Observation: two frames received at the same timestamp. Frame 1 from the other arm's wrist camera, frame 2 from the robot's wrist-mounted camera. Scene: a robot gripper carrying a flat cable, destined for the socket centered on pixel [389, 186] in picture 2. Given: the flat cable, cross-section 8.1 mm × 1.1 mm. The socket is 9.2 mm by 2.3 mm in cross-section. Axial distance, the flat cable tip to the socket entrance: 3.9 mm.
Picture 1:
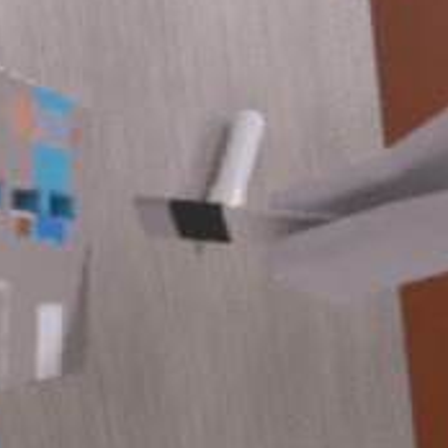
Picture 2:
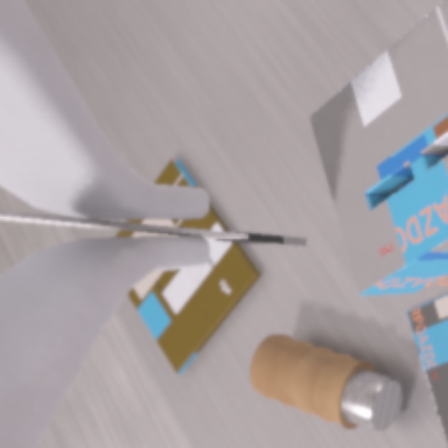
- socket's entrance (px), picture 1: (62, 206)
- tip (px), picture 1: (140, 215)
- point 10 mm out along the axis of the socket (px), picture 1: (159, 208)
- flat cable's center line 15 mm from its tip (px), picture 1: (272, 227)
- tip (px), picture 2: (289, 242)
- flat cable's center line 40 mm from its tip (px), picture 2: (25, 217)
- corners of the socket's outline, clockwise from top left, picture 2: (366, 193), (408, 163), (413, 178), (370, 208)
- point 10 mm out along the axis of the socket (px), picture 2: (331, 184)
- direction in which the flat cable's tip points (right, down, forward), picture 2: [0.77, 0.08, 0.63]
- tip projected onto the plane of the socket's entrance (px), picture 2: (310, 241)
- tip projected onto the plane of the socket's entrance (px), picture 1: (106, 215)
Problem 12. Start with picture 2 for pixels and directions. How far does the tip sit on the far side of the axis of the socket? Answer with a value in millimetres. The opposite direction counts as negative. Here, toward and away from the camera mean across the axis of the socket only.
17
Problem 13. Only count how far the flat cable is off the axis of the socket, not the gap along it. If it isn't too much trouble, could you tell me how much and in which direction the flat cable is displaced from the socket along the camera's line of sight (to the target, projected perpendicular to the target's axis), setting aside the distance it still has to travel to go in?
17 mm away from the camera
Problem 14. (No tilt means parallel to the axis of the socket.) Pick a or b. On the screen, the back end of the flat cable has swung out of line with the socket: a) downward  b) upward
b
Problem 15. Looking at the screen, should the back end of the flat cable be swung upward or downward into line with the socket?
downward
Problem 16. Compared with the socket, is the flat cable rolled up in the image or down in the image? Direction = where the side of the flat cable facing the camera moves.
down
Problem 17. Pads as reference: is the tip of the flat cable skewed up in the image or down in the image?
down
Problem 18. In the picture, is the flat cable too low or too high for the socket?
It's too low in the picture.
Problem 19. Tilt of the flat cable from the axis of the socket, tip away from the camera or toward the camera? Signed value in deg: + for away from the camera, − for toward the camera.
0.0
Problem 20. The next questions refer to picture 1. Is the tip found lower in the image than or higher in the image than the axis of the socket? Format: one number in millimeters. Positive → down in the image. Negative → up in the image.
1
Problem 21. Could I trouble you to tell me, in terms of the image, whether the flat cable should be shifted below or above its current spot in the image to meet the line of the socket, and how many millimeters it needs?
Above, 1 mm
